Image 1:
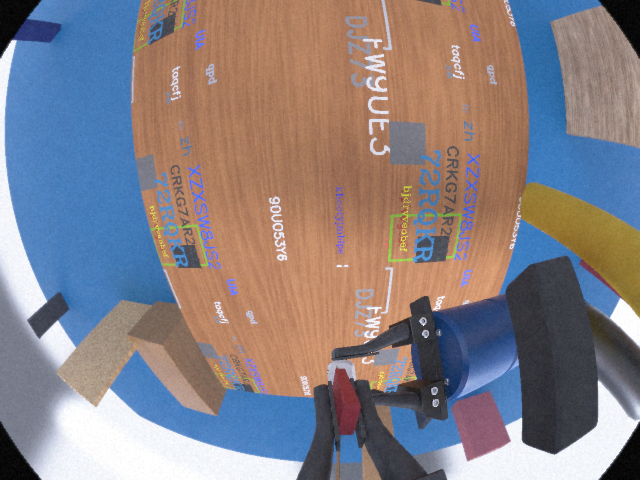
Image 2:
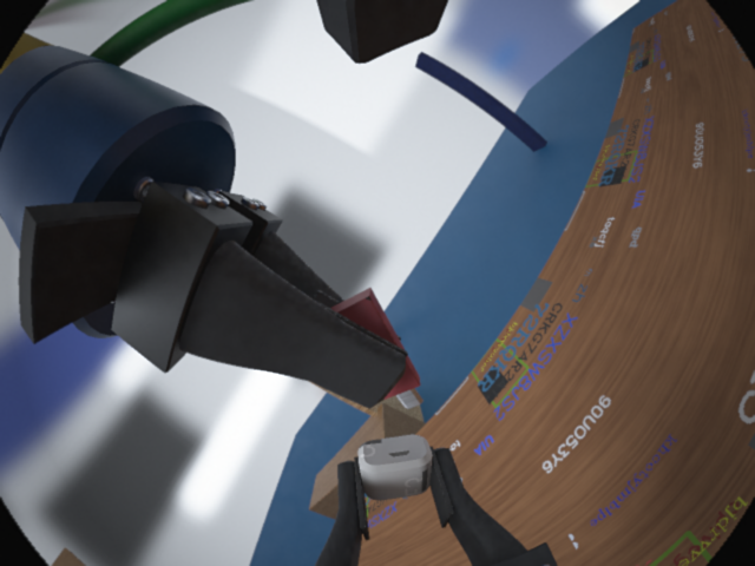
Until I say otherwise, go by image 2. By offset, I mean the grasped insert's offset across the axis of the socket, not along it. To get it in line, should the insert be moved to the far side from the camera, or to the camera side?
To the camera side, 6 mm.
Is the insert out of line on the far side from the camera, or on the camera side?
On the far side from the camera, 6 mm.
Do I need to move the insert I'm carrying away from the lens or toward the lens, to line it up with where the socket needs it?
I need to move it toward the lens.
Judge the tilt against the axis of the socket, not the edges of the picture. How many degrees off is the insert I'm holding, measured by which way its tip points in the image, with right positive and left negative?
26°
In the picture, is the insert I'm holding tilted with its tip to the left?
No
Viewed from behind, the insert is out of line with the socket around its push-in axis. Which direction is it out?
Clockwise
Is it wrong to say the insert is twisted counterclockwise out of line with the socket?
Yes
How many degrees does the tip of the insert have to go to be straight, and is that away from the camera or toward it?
8°, toward the camera
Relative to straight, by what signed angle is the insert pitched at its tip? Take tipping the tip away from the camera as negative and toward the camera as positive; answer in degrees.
-8°
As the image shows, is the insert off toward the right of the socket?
Yes
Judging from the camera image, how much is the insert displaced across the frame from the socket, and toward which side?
5 mm toward the right
